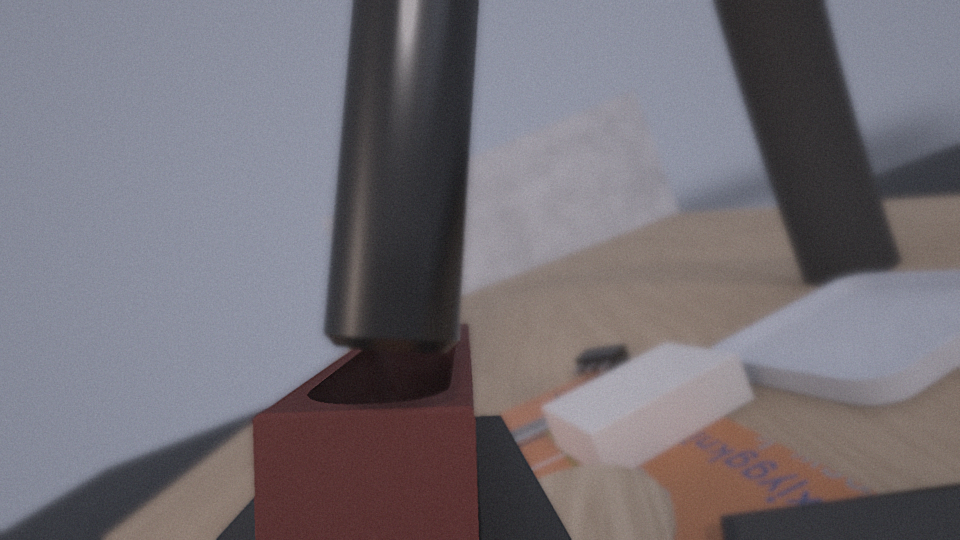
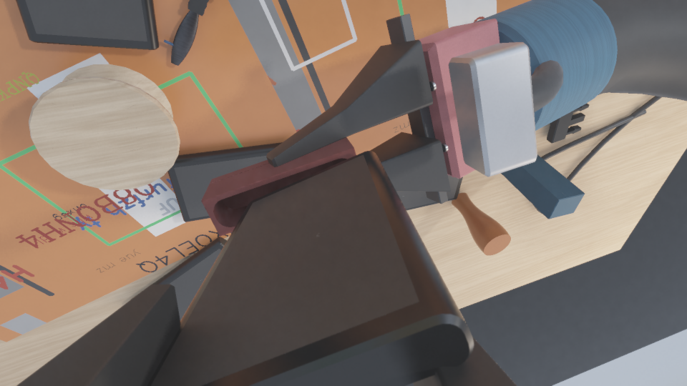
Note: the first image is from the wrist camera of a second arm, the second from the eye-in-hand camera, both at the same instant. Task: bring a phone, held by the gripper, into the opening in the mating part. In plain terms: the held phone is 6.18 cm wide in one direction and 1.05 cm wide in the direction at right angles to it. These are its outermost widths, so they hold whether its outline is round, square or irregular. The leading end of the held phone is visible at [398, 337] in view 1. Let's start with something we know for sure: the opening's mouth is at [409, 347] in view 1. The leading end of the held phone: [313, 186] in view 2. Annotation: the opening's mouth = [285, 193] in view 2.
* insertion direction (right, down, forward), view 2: [-0.16, -0.37, 0.91]

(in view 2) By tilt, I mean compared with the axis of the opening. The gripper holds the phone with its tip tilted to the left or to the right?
The tip is tilted to the right.

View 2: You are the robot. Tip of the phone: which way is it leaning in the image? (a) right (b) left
a

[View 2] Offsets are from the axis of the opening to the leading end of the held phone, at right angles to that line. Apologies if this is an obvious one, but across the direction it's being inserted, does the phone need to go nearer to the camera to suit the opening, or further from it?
further
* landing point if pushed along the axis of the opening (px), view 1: [399, 362]
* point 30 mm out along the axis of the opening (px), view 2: [287, 223]
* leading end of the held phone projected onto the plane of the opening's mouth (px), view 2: [312, 183]
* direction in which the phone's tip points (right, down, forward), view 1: [-0.06, 0.99, -0.11]
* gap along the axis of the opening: 0.32 cm
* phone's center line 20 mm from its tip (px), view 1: [409, 185]
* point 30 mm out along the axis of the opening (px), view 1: [403, 151]

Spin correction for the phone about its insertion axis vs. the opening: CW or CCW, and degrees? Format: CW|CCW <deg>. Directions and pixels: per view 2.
CW 6

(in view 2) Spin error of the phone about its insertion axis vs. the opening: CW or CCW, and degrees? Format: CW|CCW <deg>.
CCW 6
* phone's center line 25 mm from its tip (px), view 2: [310, 207]

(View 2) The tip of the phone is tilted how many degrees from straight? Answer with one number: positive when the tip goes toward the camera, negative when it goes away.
-4°

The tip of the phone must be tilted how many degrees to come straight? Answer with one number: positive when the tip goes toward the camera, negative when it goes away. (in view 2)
+4°
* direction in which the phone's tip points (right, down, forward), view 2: [-0.04, -0.33, 0.94]

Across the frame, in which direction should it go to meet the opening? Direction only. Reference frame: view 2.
left

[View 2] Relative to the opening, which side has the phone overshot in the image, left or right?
Right

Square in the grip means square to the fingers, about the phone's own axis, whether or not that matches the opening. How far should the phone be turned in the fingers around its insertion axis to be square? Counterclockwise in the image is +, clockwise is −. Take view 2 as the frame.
-24°

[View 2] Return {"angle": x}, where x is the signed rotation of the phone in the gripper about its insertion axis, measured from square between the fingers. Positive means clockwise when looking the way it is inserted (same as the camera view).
{"angle": -24}
